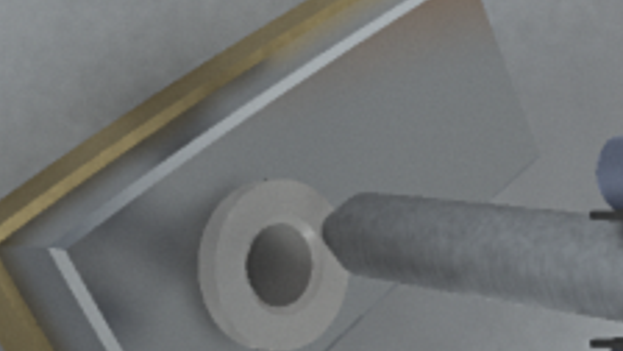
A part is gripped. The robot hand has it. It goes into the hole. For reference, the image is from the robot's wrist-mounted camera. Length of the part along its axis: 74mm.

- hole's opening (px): (285, 265)
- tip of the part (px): (334, 230)
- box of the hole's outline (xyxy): [251, 223, 317, 307]
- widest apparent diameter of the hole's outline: 84 px
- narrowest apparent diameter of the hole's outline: 66 px
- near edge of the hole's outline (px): (251, 265)
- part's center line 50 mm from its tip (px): (607, 267)
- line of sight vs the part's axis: 38°
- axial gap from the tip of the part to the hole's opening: 4 mm
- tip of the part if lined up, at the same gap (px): (303, 265)
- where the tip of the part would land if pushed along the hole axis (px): (316, 230)
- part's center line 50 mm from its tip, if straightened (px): (615, 228)
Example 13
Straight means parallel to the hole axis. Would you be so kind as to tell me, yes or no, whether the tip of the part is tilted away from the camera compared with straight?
Yes
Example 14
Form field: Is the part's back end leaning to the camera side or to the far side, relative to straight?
The back end leans 2° to the camera side.
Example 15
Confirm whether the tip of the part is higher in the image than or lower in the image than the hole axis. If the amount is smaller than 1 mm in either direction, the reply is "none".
higher
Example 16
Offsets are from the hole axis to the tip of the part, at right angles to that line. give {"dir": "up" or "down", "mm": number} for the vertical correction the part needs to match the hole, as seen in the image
{"dir": "down", "mm": 5}
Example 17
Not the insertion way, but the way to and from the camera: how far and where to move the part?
6 mm closer to the camera
